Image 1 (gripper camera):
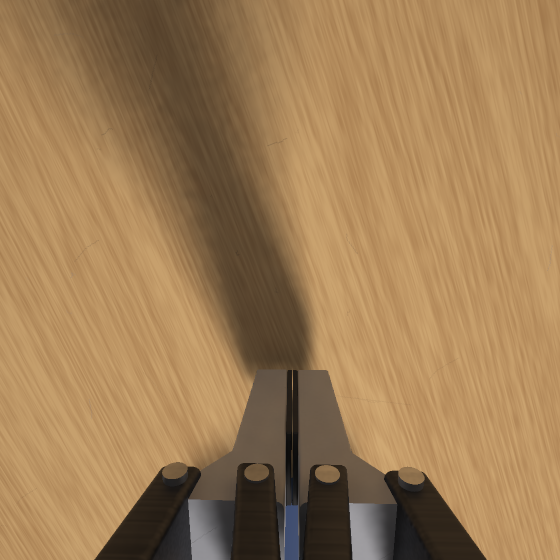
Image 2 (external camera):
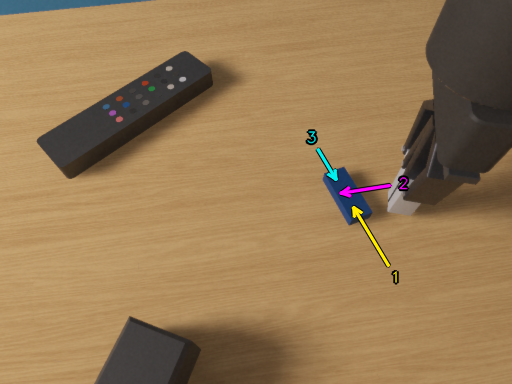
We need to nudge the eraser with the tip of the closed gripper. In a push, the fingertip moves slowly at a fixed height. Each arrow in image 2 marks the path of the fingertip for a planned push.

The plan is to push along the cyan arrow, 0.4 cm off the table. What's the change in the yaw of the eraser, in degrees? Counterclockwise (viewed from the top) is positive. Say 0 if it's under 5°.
0
